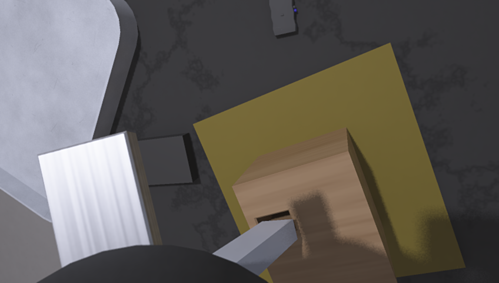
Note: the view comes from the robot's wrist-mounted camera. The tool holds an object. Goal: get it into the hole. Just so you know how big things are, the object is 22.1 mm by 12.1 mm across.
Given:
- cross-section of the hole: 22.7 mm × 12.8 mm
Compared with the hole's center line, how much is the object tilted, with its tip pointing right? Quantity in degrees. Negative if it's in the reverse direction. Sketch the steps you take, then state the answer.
Tip at [279, 229]
30 mm back along its center line: [254, 249]
If it were straight, that would be at [268, 260]
The difference has a component of 17.1 px left
At about 1.92 px/mm, that's 17.1 / 1.92 = 8.9 mm
Its rear end leans asin(8.9 / 30) = 17° that way, so its tip points right
=> 17
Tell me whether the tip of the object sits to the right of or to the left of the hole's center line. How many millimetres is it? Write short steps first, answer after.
Tip at [279, 229], hole at [275, 224]
Gap along the axis ≈ 3.8 mm
Pushed straight in, it lands at [280, 226]
Its miss has a component of 5.7 px right
Scale that way ≈ 1.61 px/mm
Offset = 5.7 / 1.61 = 3.5 mm
=> 3.5 mm right
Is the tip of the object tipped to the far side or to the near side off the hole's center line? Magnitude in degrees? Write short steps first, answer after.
Tip at [279, 229]
30 mm back along its center line: [254, 249]
If it were straight, that would be at [268, 260]
The difference has a component of 1.9 px to the near side
At about 1.57 px/mm, that's 1.9 / 1.57 = 1.2 mm
Its rear end leans asin(1.2 / 30) = 2° that way, so its tip points to the far side
=> 2 deg to the far side
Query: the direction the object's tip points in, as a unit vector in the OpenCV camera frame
[0.53, -0.08, 0.84]
